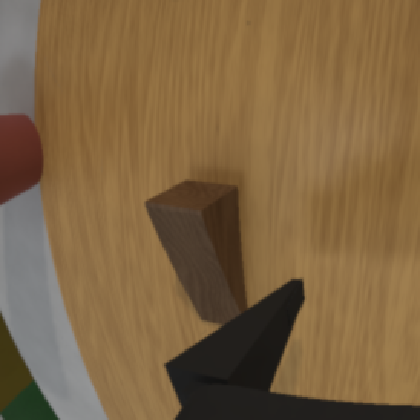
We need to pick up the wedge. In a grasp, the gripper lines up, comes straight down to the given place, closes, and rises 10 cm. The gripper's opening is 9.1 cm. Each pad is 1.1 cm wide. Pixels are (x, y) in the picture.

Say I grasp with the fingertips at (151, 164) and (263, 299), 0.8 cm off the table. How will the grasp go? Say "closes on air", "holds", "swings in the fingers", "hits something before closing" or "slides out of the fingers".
holds
